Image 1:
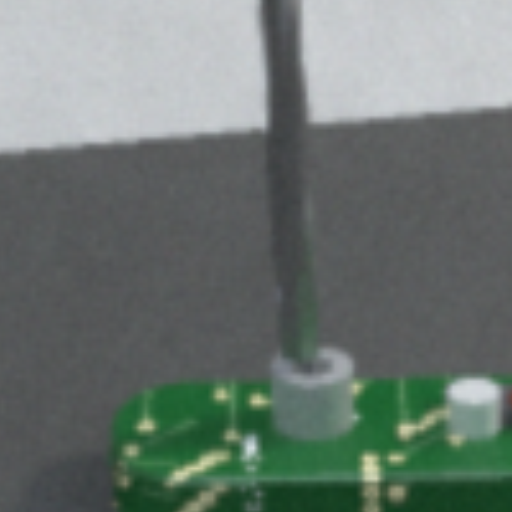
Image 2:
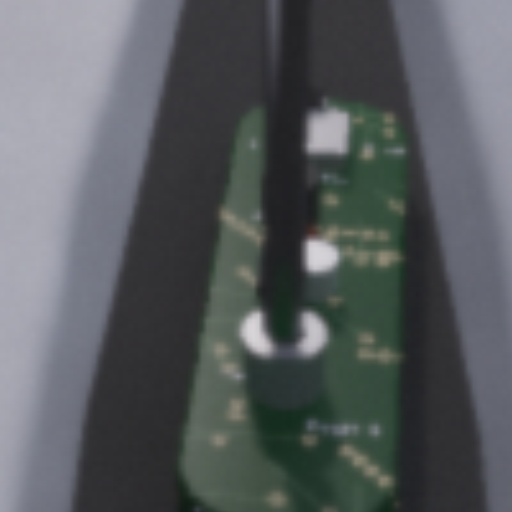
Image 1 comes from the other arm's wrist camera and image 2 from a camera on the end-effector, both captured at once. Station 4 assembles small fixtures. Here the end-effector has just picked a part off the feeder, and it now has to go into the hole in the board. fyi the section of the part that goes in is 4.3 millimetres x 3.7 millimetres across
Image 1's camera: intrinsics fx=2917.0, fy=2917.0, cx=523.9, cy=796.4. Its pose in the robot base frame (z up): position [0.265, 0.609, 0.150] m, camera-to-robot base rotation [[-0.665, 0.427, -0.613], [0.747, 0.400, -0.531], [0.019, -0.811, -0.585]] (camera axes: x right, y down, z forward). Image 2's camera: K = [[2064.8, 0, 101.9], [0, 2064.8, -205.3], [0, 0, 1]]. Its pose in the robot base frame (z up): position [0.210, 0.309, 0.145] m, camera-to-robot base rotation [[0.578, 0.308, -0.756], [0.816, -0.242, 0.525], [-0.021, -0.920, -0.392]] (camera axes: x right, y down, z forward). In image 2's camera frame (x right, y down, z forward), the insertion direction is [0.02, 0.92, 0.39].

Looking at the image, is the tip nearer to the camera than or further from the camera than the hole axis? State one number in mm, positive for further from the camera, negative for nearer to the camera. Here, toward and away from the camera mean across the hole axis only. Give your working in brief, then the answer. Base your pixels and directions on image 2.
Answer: Image 2: tip at (283, 329), hole at (284, 332)
Image 1: tip at (299, 354), hole at (312, 366)
Let g be the gap along the axis, d the offset away from image 2's camera, and s the offset to the right in image 2
s ≈ -0.1 mm
In image 2 it looks 0.3 mm out along the axis: 0.79 g + 0.61 d = 0.3
In image 1 it looks -1.2 mm across the axis (right is positive): 1.0 d + 0.07 s = -1.2
Solving: g = 1.3 mm, d = -1.2 mm
=> -1.2

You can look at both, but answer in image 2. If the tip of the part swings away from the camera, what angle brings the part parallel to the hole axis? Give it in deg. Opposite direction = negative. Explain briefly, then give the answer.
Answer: If it were straight, the part would be seen about 52° from end-on
It's seen about 51° from end-on
Its tail end leans 52 - 51 = 1° nearer to the camera, so its tip points further from the camera
=> -1

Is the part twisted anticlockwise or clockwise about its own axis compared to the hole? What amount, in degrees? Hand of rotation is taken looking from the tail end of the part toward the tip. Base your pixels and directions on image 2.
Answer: Can't tell exactly from this view: probably between 14° clockwise and 14° anticlockwise. I'd look again from closer, or from another side.
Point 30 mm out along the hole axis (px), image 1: (305, 81)
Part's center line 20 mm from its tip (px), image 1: (289, 168)
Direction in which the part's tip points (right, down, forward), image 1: [0.01, 0.81, 0.59]
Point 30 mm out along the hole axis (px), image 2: (288, 73)
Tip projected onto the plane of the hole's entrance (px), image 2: (283, 340)
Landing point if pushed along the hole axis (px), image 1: (300, 366)
